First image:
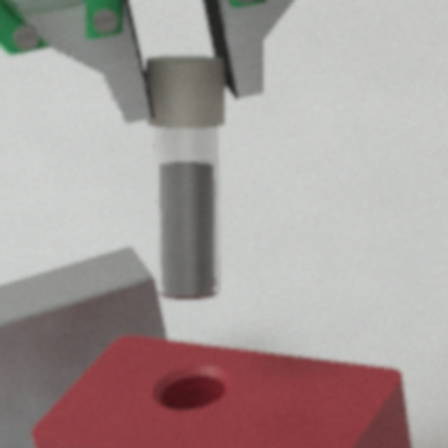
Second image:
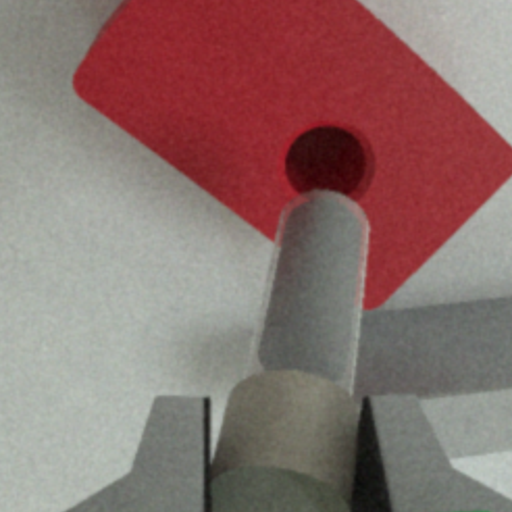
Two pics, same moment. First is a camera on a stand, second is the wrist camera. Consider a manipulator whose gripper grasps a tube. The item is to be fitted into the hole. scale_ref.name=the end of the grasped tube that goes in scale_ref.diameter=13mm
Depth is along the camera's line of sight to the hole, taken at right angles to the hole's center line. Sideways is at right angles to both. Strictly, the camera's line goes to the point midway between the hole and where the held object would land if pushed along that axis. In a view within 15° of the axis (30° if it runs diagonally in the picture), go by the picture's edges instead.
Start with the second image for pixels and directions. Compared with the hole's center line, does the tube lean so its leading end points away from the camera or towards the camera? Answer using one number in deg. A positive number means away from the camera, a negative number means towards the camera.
-10
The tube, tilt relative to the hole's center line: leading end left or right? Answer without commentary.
right
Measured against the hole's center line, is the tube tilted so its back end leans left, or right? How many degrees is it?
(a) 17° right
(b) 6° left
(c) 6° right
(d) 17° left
d
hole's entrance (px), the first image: (191, 387)
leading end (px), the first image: (188, 294)
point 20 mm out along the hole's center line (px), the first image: (174, 306)
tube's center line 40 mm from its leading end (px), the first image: (185, 98)
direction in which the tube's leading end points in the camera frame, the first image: [-0.02, 0.96, 0.27]
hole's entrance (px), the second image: (326, 167)
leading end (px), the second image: (324, 222)
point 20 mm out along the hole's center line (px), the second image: (345, 216)
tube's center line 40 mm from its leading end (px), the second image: (287, 449)
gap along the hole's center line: 0.0220 m
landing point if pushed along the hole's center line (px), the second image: (307, 168)
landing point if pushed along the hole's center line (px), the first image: (206, 383)
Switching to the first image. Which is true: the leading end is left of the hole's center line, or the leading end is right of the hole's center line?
right
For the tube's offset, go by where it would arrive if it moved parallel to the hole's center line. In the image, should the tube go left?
Yes
